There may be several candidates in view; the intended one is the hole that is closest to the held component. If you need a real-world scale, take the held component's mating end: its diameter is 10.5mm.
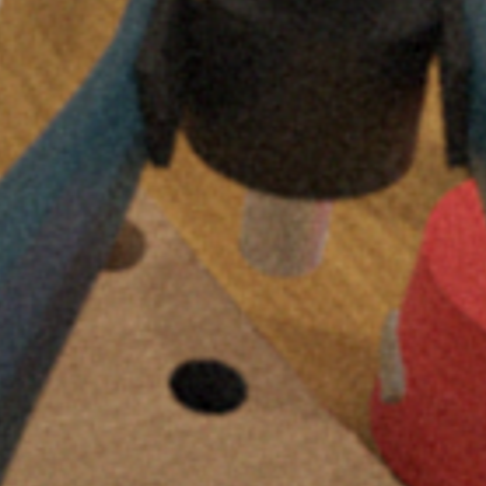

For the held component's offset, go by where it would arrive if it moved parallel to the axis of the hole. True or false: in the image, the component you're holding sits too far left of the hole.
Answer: False
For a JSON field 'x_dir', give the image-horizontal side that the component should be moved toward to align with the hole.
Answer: left
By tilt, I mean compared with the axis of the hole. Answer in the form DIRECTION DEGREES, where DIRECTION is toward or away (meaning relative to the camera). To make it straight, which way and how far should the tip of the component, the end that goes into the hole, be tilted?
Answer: away 3
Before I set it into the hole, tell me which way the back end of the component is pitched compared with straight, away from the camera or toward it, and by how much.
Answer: Away from the camera by 3°
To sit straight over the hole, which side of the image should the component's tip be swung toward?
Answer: Left
